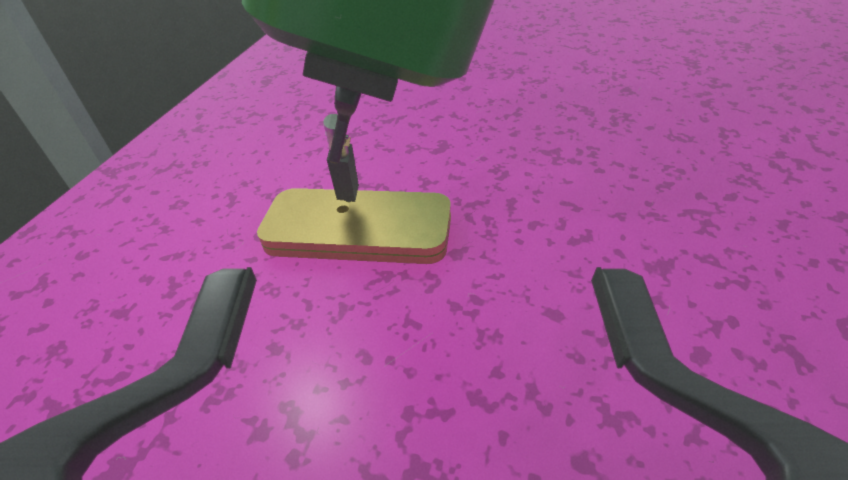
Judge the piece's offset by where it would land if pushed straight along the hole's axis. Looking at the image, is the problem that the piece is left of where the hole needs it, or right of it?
It's right of it.
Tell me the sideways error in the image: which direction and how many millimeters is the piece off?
Right, 4 mm
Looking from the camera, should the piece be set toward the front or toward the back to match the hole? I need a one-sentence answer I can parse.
It should be set toward the front.
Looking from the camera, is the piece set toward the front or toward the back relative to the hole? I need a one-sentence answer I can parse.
It is set toward the back.
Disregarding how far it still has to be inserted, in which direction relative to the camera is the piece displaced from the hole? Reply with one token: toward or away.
away
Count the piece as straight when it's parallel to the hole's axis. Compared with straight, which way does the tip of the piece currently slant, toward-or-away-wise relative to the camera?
Away from the camera
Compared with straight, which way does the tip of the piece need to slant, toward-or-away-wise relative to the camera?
Toward the camera
